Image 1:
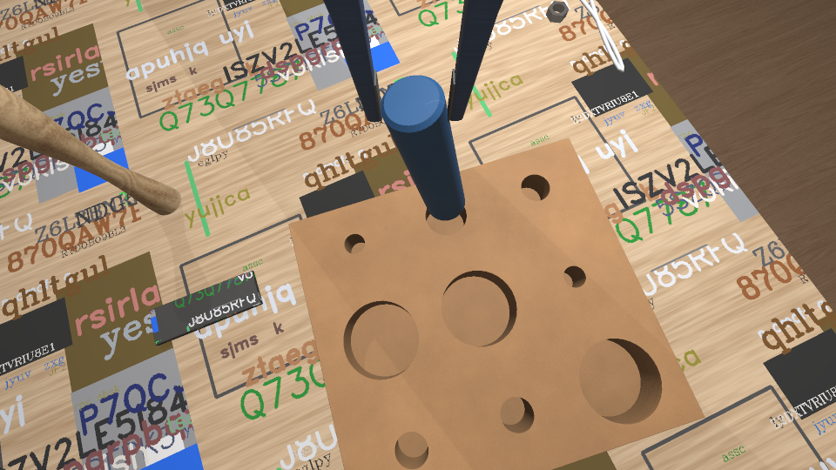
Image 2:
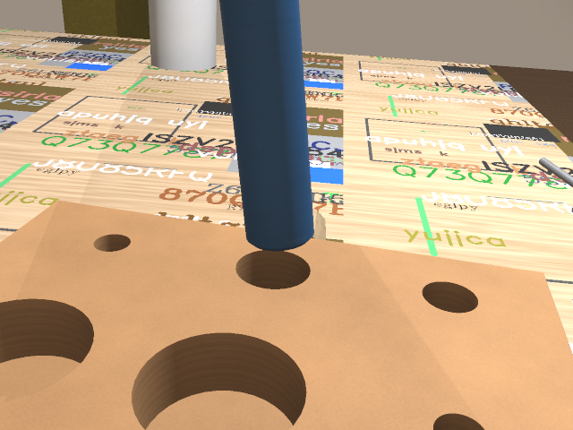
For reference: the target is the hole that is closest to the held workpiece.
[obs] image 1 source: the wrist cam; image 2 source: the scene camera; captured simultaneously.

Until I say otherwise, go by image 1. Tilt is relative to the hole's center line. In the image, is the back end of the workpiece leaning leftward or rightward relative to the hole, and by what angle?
Leftward, 9°
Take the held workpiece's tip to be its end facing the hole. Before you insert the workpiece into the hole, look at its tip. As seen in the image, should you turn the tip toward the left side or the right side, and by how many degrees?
The left side, 9 degrees
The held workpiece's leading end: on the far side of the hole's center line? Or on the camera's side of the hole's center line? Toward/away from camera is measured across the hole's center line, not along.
Far side
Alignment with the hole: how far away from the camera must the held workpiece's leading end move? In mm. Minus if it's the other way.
-5.3
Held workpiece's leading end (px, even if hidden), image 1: (446,203)
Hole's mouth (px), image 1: (446,215)
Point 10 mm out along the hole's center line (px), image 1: (446,210)
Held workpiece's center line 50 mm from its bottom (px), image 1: (435,173)
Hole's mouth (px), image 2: (273,268)
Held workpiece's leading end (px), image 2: (280,238)
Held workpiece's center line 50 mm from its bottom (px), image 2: (269,114)
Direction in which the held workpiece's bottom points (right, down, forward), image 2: [0.08, 0.93, 0.37]
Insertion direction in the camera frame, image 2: [-0.06, 0.89, 0.44]
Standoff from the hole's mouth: 11.0 mm
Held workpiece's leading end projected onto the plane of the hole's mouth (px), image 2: (279,262)
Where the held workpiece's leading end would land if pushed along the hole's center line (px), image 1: (445,208)
